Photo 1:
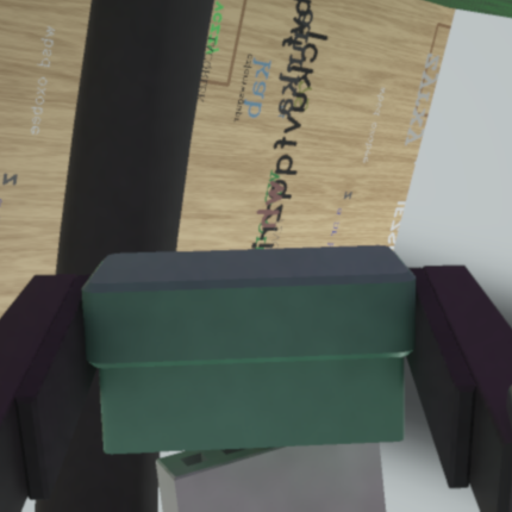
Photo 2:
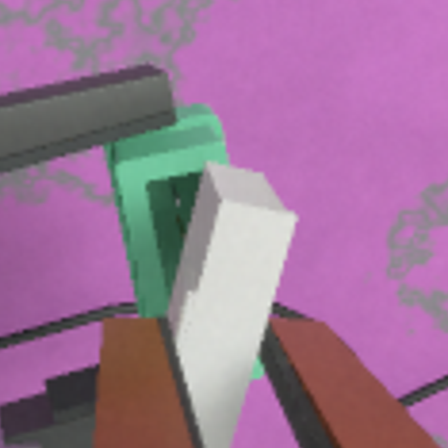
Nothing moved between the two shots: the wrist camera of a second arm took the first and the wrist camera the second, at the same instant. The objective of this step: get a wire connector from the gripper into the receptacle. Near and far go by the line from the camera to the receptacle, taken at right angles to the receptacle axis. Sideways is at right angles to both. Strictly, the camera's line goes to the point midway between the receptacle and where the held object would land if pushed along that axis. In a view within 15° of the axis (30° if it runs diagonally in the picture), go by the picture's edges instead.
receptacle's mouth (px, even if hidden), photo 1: (254, 421)
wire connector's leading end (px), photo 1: (269, 437)
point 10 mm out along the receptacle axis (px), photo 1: (256, 485)
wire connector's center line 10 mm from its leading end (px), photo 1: (276, 500)
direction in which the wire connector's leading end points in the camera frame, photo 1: [-0.11, -0.99, -0.12]
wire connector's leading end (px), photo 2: (206, 268)
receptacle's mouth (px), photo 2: (192, 274)
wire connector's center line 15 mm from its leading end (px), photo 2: (214, 301)
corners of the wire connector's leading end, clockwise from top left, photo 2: (205, 160), (261, 172), (207, 369), (155, 357)
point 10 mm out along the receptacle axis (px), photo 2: (200, 299)
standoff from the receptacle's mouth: 4 mm
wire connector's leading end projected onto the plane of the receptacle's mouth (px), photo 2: (203, 259)
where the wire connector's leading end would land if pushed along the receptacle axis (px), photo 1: (268, 415)
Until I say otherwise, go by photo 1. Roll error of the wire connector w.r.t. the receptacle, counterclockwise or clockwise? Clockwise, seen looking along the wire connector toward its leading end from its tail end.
clockwise
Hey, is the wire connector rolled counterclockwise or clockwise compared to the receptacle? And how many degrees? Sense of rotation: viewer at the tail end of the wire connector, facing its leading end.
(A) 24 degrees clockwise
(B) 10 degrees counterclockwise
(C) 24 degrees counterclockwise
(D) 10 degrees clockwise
A
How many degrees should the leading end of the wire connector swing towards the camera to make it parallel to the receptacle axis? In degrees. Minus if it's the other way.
3
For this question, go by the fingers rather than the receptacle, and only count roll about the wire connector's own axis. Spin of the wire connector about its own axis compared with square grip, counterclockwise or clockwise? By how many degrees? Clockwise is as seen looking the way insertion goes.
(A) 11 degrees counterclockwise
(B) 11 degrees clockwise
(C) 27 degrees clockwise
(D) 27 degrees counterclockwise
B
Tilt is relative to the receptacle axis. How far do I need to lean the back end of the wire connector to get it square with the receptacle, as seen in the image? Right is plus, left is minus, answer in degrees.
-5°
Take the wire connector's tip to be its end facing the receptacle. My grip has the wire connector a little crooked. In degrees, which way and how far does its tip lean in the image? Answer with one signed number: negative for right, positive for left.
5°
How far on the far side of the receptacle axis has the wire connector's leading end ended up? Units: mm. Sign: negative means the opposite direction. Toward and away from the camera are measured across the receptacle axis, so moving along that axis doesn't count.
2
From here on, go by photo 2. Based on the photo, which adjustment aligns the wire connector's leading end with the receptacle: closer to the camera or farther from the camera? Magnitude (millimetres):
2 mm farther
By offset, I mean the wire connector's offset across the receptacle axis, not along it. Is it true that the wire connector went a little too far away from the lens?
No
